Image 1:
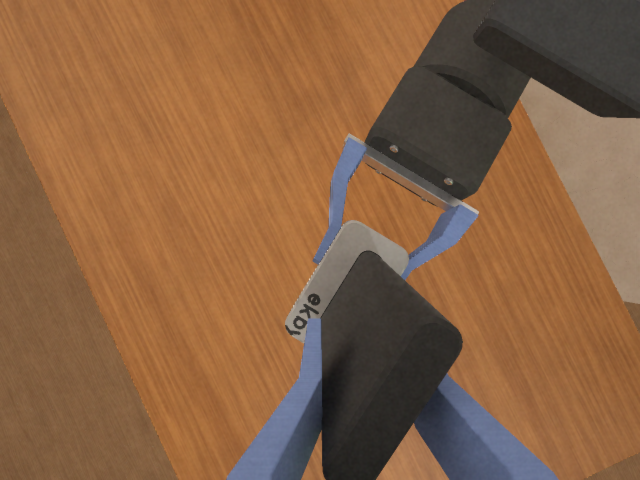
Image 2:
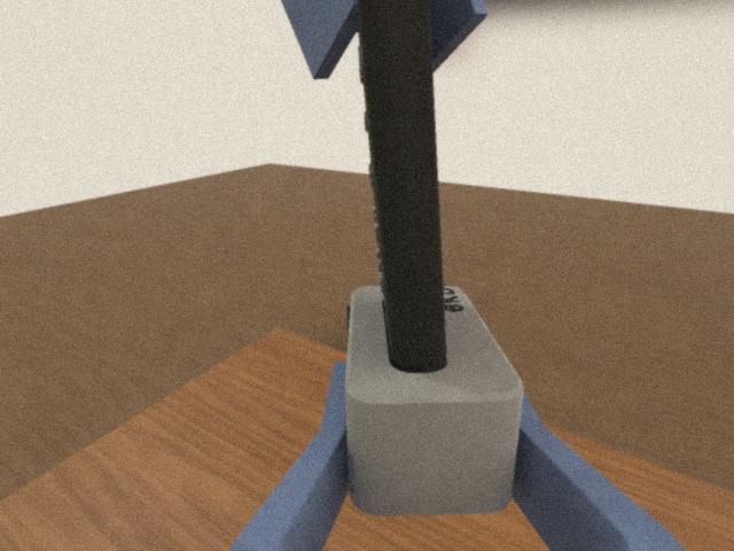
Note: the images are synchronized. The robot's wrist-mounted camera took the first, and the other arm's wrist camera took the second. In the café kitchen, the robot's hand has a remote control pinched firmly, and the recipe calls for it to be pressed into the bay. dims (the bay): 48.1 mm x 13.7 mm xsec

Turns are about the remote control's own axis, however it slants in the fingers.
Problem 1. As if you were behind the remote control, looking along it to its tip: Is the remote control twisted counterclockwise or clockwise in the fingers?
Clockwise
